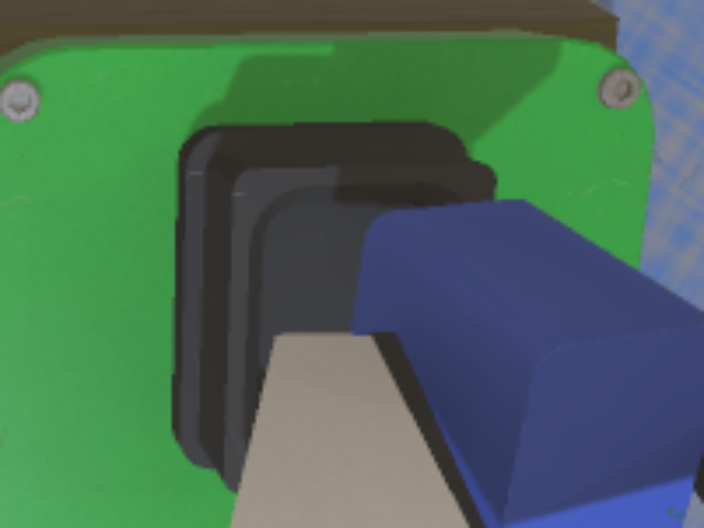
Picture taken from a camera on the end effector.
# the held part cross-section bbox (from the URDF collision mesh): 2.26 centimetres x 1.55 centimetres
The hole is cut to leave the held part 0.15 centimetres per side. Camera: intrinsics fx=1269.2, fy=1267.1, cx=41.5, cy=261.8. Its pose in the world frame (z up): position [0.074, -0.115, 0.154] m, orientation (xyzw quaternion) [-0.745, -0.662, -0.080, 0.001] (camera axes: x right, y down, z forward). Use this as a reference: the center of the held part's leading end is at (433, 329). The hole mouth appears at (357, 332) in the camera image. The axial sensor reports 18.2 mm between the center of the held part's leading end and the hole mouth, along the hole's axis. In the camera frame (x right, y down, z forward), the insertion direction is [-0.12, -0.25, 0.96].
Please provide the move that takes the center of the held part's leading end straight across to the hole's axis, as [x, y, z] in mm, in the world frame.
[6.0, 0.1, -0.9]

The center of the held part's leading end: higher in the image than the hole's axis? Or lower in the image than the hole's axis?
higher

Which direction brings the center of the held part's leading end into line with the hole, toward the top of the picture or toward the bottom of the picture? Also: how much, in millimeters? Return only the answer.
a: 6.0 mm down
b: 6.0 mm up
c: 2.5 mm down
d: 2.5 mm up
a

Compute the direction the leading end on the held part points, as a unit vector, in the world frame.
[-0.34, -0.12, -0.93]

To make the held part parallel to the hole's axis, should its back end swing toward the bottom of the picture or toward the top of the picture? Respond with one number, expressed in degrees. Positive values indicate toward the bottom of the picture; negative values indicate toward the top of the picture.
-11

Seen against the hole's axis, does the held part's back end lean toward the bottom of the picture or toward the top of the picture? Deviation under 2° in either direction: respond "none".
down

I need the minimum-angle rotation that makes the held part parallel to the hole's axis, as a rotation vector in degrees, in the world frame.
[8, -12, -1]

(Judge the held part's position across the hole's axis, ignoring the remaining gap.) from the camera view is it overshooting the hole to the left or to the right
to the left

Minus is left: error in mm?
-0.7 mm

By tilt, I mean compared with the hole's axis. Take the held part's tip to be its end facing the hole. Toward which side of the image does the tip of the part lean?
Left

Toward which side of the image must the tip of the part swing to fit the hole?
Right

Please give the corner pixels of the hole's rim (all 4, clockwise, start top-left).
(271, 207), (458, 201), (438, 448), (261, 458)

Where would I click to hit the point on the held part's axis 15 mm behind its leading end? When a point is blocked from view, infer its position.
(543, 424)

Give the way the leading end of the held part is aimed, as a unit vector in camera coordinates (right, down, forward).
[-0.27, -0.42, 0.87]

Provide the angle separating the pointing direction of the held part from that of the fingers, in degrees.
16

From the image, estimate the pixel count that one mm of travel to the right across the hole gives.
9.8

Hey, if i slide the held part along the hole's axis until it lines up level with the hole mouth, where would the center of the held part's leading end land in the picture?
(355, 273)

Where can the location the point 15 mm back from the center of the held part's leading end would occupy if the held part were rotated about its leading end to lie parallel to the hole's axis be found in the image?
(520, 391)

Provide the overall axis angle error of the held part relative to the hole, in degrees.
14
